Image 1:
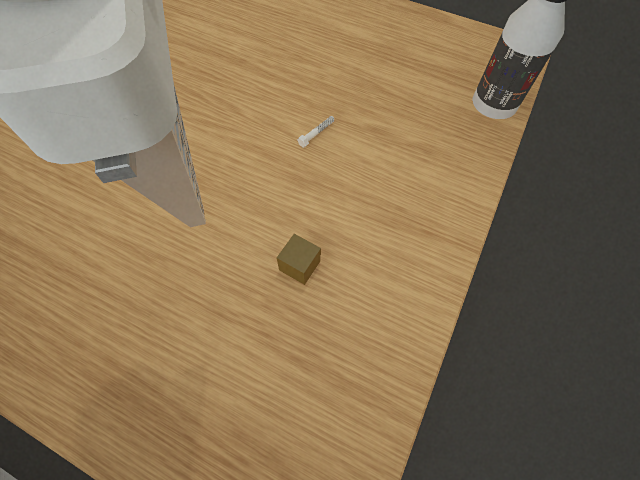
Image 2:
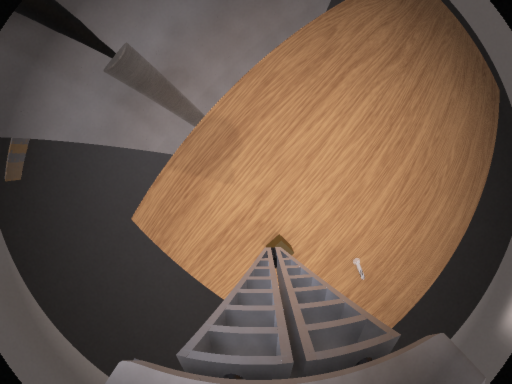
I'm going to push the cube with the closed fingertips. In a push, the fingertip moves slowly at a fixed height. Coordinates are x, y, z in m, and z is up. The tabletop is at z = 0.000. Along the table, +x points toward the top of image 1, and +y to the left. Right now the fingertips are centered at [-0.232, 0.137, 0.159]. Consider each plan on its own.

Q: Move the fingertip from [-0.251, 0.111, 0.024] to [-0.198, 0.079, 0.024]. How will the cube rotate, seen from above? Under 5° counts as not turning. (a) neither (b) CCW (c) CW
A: b

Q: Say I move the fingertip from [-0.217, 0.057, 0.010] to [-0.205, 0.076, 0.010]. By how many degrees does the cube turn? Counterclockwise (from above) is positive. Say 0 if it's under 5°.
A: -15

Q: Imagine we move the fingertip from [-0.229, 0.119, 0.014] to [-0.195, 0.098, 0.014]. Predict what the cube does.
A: It slides, and turns clockwise by about 30° (seen from above).

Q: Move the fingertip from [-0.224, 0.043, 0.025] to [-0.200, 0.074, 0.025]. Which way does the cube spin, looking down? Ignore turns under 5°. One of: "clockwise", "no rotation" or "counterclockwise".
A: no rotation

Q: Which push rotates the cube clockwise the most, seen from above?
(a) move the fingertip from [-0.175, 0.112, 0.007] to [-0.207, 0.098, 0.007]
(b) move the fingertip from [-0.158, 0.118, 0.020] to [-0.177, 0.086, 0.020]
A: (b)

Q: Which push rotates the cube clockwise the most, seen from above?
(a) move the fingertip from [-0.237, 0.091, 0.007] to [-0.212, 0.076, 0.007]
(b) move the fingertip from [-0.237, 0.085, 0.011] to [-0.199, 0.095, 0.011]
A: (b)

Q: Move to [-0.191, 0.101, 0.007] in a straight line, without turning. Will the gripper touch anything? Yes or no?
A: Yes
